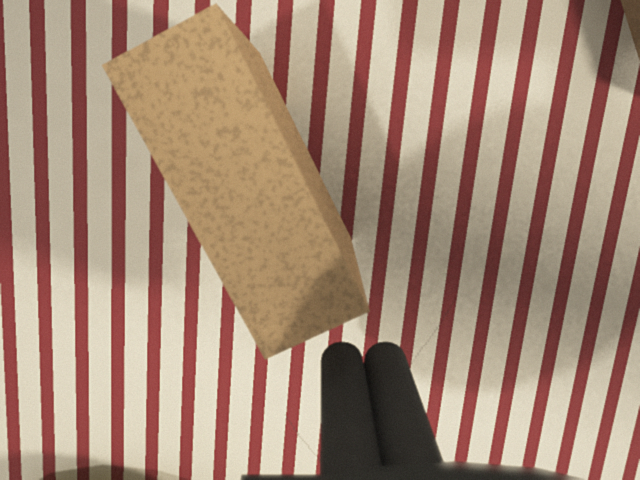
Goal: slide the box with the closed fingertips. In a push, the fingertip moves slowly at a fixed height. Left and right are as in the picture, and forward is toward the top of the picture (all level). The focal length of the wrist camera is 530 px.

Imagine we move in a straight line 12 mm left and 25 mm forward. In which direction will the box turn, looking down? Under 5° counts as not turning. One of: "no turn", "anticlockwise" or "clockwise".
no turn

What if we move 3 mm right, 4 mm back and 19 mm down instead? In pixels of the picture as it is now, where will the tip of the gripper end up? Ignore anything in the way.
(367, 362)

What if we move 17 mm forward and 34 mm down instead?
(354, 275)

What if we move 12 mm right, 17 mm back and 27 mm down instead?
(395, 390)
